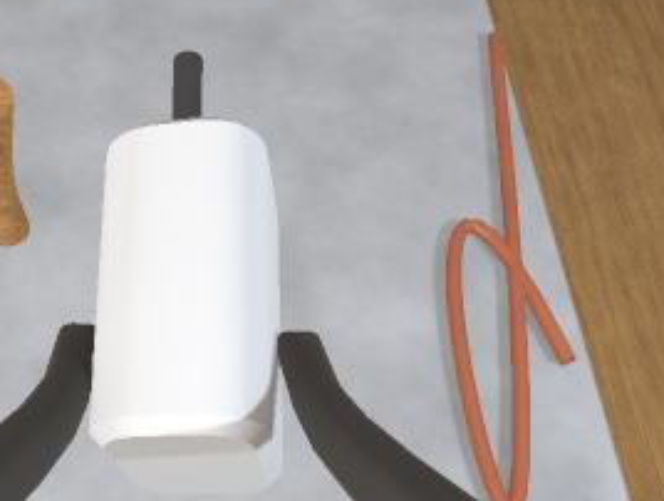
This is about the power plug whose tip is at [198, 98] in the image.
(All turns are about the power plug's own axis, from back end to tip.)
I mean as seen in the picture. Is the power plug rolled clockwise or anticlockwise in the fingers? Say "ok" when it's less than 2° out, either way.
anticlockwise
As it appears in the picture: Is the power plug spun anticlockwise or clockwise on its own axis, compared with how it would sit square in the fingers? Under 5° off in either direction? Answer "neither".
anticlockwise
